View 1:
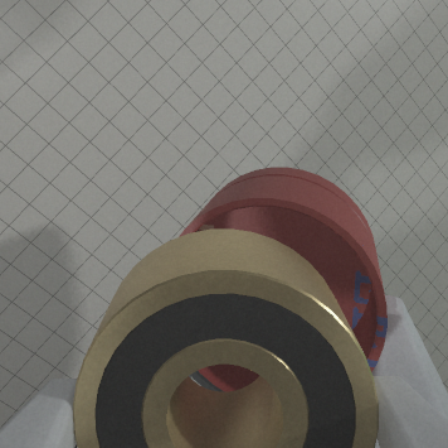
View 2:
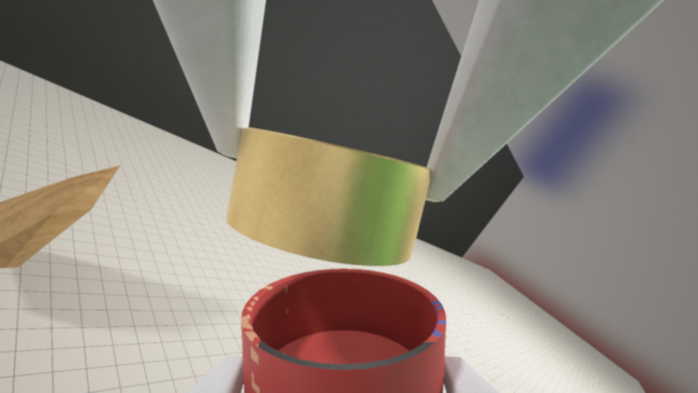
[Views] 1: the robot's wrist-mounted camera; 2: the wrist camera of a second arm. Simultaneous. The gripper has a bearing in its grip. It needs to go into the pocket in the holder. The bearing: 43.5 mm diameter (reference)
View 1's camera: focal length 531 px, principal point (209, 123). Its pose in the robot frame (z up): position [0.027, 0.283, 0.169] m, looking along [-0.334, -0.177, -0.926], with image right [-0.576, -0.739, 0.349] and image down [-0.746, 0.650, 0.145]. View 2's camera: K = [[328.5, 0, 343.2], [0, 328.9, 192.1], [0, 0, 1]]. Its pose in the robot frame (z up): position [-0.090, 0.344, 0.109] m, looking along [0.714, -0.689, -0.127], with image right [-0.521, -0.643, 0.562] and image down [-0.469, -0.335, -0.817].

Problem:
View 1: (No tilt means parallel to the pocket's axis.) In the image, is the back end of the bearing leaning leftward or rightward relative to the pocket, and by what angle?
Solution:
Rightward, 11°

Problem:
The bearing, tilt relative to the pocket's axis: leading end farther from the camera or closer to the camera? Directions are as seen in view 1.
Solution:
farther

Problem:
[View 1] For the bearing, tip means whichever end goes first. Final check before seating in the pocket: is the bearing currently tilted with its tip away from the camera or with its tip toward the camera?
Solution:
It is tilted with its tip 6° away from the camera.
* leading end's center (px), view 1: (223, 347)
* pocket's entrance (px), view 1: (267, 310)
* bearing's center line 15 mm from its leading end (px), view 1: (224, 399)
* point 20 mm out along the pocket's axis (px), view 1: (252, 363)
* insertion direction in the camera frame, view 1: [0.24, -0.12, 0.96]
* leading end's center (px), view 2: (320, 231)
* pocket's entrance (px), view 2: (343, 304)
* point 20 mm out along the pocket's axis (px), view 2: (343, 223)
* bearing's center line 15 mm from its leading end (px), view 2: (334, 170)
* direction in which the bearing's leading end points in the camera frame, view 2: [-0.22, 0.97, 0.09]
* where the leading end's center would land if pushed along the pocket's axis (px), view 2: (321, 302)
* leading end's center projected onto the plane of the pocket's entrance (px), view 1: (241, 303)
